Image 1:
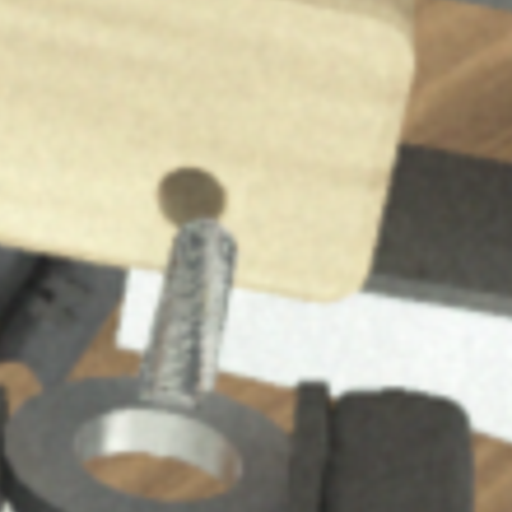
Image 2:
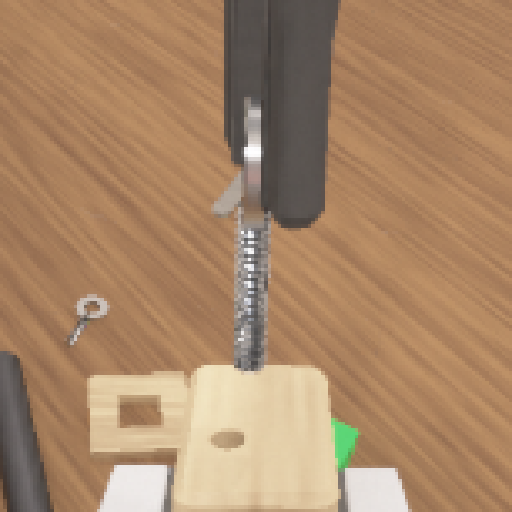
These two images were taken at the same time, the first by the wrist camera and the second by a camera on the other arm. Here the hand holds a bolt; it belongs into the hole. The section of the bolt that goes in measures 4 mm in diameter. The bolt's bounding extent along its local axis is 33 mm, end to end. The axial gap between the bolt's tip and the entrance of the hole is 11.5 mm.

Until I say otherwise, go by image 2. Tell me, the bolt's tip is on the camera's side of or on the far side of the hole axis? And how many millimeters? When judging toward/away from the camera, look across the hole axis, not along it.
1.5 mm to the camera's side
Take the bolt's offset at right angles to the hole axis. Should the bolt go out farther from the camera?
Yes
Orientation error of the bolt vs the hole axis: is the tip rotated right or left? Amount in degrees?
0.7° left
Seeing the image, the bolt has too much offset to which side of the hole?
The right
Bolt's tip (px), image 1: (205, 248)
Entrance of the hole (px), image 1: (190, 199)
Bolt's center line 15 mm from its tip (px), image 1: (178, 371)
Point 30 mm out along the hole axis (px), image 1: (138, 446)
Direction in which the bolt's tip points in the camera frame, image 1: [-0.03, -0.47, 0.88]
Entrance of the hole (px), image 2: (227, 438)
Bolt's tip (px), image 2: (249, 366)
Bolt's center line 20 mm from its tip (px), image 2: (254, 210)
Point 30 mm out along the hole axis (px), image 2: (229, 218)
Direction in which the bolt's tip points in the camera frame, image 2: [-0.05, 0.92, 0.40]
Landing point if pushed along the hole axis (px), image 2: (247, 445)
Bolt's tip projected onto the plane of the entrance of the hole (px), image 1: (220, 167)
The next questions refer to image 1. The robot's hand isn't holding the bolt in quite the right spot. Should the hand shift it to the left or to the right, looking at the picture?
It should shift it to the left.
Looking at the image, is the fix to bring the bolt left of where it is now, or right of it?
The fix is to bring it left.
